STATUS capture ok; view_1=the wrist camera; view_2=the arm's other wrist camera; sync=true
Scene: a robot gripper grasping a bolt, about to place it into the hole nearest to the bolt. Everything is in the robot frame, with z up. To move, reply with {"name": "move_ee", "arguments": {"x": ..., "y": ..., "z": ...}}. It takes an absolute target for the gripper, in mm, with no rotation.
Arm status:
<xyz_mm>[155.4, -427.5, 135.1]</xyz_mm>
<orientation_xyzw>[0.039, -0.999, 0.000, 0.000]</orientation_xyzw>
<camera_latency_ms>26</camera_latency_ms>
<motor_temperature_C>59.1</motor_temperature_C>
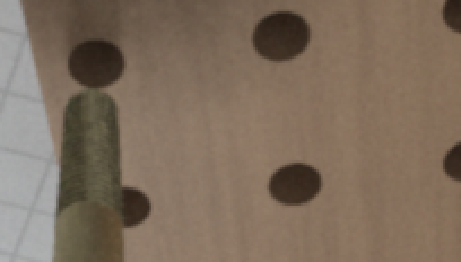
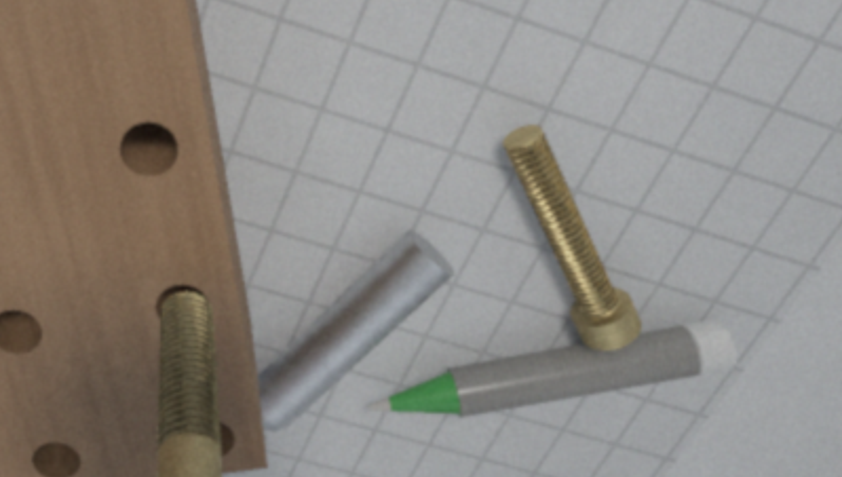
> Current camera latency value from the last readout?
26 ms

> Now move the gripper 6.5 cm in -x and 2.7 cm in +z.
{"name": "move_ee", "arguments": {"x": 90.4, "y": -427.5, "z": 162.1}}
